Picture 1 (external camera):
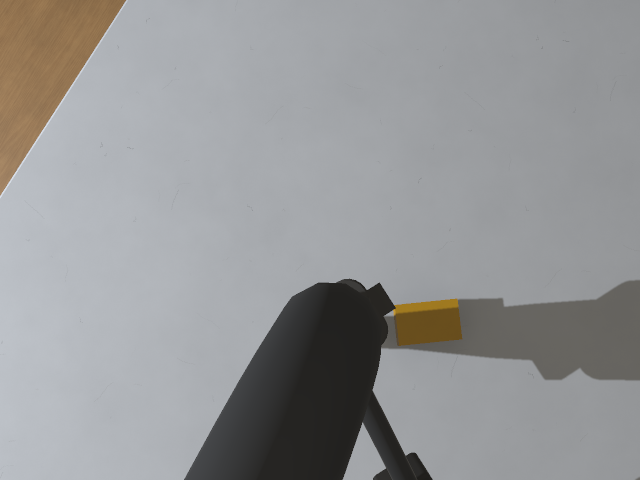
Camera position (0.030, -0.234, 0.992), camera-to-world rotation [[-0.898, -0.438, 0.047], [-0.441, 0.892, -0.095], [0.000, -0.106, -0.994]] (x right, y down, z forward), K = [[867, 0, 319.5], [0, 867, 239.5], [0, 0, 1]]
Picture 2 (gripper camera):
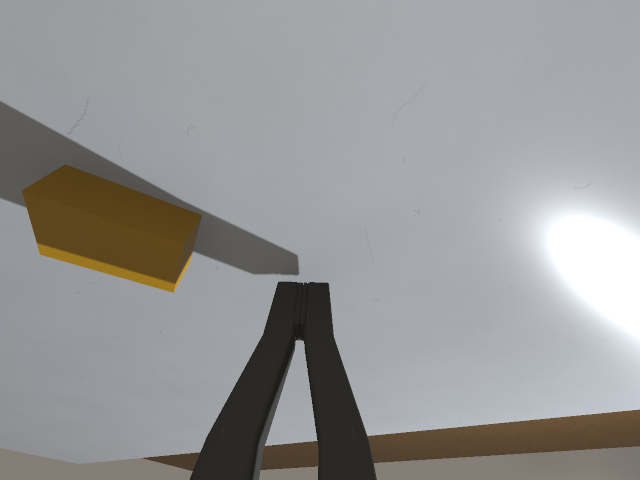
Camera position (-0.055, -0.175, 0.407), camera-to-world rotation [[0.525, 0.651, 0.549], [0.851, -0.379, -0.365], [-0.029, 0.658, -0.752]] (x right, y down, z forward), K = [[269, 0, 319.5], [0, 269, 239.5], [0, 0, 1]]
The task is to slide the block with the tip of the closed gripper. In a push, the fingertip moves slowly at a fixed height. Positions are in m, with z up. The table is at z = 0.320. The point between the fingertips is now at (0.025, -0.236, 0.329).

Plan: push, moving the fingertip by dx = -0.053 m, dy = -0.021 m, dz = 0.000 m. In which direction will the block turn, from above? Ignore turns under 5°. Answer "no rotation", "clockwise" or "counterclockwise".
counterclockwise

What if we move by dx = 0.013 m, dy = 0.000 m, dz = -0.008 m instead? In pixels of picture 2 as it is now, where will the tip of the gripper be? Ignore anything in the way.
(319, 293)
